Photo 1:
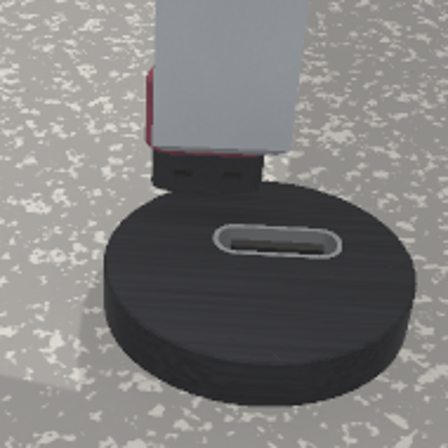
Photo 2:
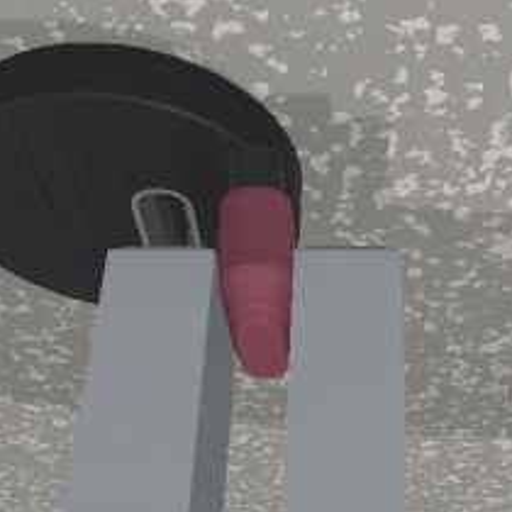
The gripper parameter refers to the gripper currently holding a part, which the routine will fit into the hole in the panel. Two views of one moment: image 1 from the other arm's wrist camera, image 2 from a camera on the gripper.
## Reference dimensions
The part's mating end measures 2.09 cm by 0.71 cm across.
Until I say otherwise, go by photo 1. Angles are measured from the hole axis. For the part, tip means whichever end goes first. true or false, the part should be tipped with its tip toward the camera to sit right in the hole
false
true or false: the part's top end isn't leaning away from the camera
false
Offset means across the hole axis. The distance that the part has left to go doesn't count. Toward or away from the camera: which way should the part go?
Toward the camera
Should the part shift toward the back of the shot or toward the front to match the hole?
Toward the front
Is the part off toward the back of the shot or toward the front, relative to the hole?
Toward the back
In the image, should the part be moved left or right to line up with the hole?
Right
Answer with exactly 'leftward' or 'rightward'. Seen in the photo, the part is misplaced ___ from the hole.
leftward
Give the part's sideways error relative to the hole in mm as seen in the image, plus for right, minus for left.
-14.0 mm
